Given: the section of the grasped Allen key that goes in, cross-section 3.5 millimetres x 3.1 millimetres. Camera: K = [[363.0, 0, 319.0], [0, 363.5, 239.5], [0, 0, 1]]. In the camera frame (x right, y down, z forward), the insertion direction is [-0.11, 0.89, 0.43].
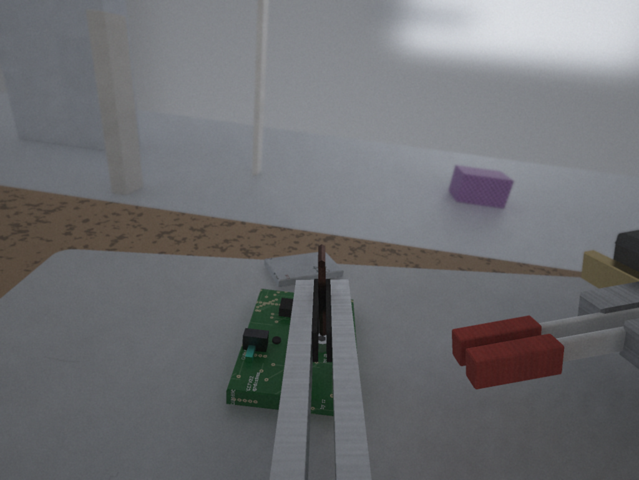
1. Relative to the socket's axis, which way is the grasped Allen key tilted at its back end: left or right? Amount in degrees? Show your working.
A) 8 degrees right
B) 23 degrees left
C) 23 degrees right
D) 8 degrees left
Tip at (323, 334)
30 mm back along its center line: (322, 276)
If it were straight, that would be at (331, 276)
The difference has a component of 9.6 px left
At about 2.43 px/mm, that's 9.6 / 2.43 = 4.0 mm
Its back end leans asin(4.0 / 30) = 8° that way, so its tip points right
Answer: D
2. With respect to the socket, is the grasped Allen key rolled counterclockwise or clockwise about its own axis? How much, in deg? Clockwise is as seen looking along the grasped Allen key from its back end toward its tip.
Can't tell exactly from this view: somewhere between 38 degrees clockwise and 8 degrees counterclockwise. A closer look or another angle would help.
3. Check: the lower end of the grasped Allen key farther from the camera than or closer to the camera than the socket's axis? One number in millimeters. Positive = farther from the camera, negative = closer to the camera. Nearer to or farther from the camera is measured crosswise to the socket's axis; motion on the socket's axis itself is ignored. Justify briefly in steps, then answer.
Tip at (323, 334), socket at (321, 338)
Gap along the axis ≈ 7.7 mm
Pushed straight in, it lands at (321, 347)
Its miss has a component of 8.8 px closer to the camera
Scale that way ≈ 1.48 px/mm
Offset = 8.8 / 1.48 = 5.9 mm
Answer: -5.9
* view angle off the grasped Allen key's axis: 50 degrees
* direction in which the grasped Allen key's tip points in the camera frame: [0.02, 0.90, 0.43]
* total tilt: 8 degrees
